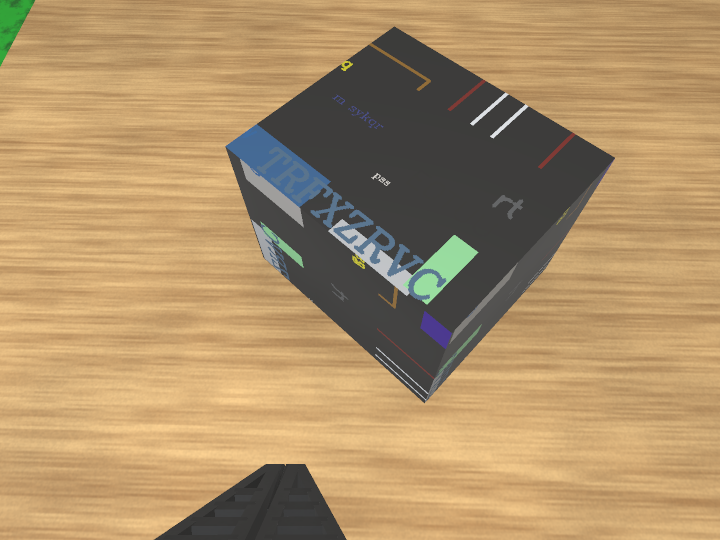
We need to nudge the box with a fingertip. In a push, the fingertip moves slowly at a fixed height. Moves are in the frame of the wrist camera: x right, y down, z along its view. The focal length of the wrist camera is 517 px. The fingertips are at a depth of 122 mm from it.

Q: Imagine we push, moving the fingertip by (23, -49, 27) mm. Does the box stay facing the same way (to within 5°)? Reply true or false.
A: true
